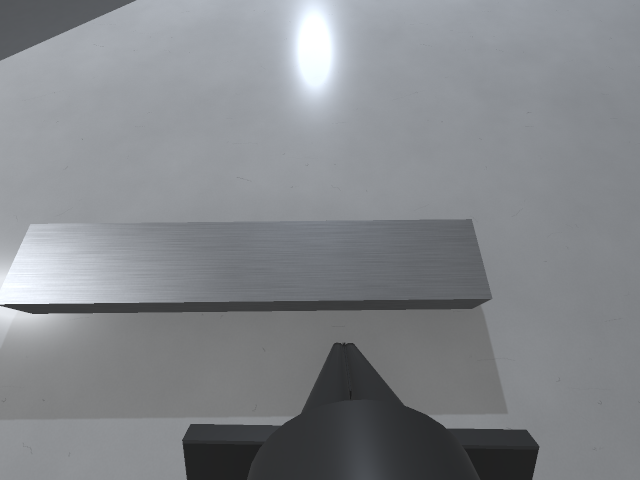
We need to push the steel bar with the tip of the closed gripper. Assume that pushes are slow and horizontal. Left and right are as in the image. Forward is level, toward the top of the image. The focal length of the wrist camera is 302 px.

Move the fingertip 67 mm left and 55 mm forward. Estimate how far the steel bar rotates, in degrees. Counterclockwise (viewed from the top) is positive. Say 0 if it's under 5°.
0
